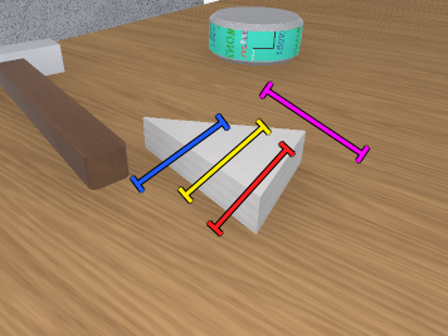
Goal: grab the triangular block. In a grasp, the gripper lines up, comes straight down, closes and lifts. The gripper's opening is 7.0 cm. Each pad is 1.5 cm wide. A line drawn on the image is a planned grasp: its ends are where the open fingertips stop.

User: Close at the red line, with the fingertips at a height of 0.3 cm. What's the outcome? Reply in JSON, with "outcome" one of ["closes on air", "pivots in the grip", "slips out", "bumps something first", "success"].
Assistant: {"outcome": "success"}
